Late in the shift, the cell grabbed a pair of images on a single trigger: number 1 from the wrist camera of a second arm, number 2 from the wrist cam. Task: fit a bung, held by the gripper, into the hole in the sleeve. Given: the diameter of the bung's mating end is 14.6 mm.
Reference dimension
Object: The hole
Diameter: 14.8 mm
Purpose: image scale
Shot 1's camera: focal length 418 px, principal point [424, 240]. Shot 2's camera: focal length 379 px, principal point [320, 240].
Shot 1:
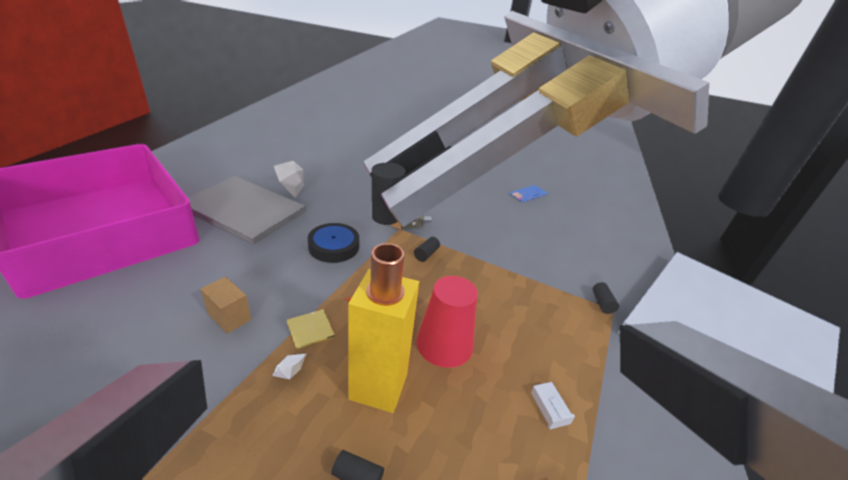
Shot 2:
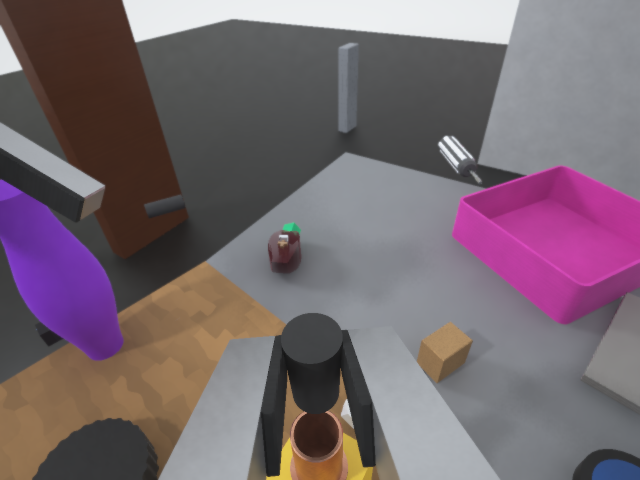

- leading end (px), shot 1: [385, 217]
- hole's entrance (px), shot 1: [388, 252]
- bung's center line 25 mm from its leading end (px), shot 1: [388, 171]
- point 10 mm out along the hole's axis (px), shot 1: [389, 237]
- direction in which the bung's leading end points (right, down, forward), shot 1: [-0.10, 0.80, 0.59]
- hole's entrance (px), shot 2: [316, 433]
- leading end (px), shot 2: [315, 391]
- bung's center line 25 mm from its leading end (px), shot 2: [311, 338]
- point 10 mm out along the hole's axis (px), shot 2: [315, 418]
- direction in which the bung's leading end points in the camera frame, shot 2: [0.03, 0.78, 0.63]
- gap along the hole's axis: 0.0222 m
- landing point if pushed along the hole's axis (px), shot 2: [318, 426]
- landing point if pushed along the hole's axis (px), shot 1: [383, 252]
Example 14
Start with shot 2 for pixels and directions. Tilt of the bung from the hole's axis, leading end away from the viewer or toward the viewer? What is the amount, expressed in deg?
0 degrees
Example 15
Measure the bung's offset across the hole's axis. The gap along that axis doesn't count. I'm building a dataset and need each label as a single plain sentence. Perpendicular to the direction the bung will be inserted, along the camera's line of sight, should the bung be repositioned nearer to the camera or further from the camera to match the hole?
It should be repositioned nearer to the camera.
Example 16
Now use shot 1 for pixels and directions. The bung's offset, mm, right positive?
-2.2 mm
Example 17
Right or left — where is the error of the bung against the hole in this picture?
Left
